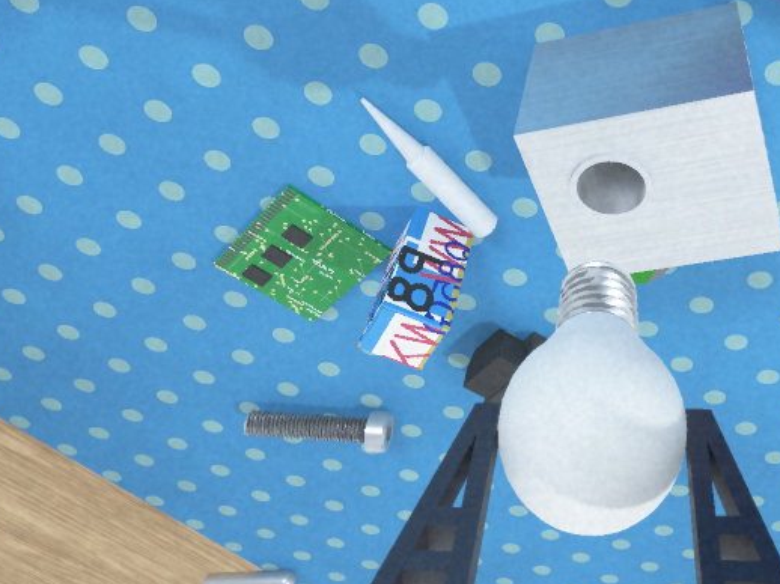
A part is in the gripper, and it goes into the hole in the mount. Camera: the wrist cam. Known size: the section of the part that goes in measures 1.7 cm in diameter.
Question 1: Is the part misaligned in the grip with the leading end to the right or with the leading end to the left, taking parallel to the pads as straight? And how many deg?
0°
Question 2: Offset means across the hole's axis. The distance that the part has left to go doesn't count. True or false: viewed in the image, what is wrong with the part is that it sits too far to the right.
False
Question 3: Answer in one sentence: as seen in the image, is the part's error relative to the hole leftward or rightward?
Its error is leftward.
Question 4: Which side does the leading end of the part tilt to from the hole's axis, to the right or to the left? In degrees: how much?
left, 1°
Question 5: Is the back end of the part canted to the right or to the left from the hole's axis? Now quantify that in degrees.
right, 1°
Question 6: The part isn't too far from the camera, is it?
No, it isn't.
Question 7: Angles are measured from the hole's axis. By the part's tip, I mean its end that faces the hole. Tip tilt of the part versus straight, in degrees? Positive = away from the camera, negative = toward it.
+10°
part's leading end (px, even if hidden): [598, 290]
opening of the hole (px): [611, 188]
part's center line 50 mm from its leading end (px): [589, 491]
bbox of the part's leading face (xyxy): [563, 261, 633, 318]
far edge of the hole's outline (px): [609, 214]
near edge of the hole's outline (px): [613, 161]
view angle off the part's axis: 38°
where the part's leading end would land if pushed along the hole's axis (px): [606, 180]
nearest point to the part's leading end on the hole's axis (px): [604, 299]
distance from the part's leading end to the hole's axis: 2.9 mm
